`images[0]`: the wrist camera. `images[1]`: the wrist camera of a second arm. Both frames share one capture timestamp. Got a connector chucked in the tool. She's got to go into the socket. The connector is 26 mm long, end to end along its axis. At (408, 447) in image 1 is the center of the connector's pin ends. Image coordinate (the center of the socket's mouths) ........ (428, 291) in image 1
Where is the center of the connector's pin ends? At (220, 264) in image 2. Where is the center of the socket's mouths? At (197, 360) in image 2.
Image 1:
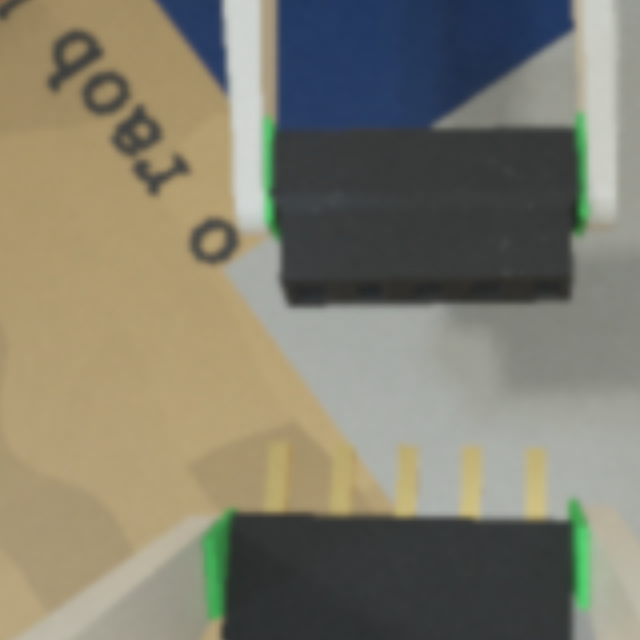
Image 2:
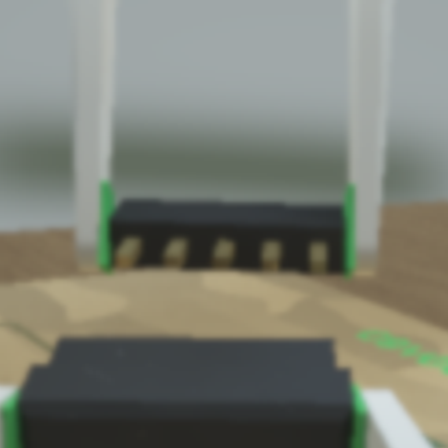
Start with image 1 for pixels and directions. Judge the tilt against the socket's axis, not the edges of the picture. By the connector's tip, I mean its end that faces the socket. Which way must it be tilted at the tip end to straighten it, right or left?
left
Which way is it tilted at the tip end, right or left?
right
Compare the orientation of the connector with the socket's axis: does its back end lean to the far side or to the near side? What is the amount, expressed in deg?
4 deg to the far side
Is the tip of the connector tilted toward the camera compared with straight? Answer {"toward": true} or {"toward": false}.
{"toward": true}
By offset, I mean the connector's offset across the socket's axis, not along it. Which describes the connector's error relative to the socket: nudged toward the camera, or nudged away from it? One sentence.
It's nudged toward the camera.
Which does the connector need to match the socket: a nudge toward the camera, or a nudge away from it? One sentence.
It needs a nudge away from the camera.
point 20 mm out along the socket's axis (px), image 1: (429, 427)
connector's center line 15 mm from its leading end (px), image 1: (403, 565)
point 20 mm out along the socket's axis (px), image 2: (204, 306)
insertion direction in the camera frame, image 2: [0.02, 0.43, -0.90]
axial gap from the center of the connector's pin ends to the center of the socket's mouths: 25 mm
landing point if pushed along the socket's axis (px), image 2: (213, 327)
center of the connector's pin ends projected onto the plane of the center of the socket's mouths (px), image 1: (408, 272)
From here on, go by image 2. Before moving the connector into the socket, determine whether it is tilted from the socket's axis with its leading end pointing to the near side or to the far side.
near side
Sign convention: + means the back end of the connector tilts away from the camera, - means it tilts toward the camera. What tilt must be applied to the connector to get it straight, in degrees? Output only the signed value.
-4
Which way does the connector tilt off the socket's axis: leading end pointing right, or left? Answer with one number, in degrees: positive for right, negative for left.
-3
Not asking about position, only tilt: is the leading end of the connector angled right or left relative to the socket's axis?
left
